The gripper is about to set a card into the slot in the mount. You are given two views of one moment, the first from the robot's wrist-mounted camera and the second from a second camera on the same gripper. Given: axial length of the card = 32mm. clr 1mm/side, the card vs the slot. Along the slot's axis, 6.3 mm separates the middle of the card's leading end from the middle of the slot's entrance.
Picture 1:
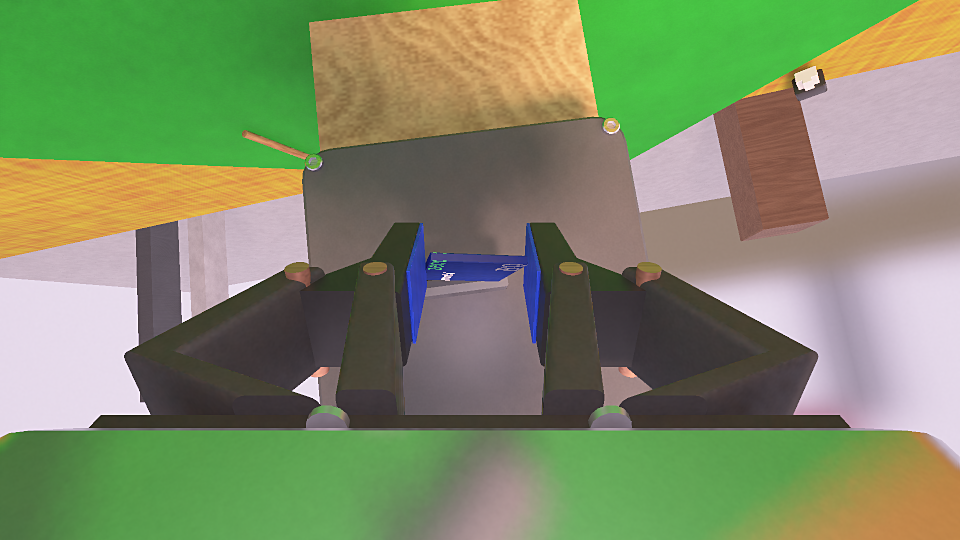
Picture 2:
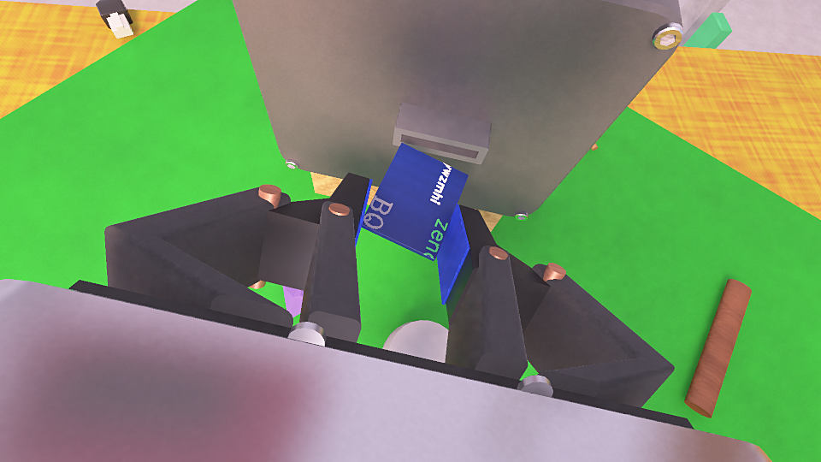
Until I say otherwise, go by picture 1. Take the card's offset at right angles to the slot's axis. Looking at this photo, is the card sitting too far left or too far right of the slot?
It's sitting too far right.
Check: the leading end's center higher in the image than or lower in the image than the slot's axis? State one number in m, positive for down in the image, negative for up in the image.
0.001
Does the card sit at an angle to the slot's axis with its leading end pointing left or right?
left
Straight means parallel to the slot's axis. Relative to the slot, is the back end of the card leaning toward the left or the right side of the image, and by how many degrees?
Toward the right side, 11 degrees
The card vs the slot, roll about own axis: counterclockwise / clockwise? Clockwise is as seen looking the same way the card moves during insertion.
clockwise
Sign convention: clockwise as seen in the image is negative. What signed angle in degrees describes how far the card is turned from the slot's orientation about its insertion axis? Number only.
-8
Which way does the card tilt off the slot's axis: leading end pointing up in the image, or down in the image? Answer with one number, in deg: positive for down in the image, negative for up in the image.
1
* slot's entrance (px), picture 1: [458, 277]
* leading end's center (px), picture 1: [460, 277]
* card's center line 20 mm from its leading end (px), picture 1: [471, 266]
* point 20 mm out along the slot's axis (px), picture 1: [455, 268]
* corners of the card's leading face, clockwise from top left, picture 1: [421, 272], [498, 275], [498, 281], [420, 279]
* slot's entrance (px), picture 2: [439, 146]
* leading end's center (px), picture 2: [434, 160]
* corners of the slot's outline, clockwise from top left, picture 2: [401, 134], [478, 151], [475, 158], [400, 141]
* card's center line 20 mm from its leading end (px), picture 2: [412, 209]
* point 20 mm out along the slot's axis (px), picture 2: [429, 197]
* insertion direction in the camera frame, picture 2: [0.19, -0.89, 0.43]
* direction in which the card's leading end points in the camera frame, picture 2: [0.36, -0.83, 0.43]
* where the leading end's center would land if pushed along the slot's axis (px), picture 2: [437, 144]
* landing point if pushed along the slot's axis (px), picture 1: [460, 279]
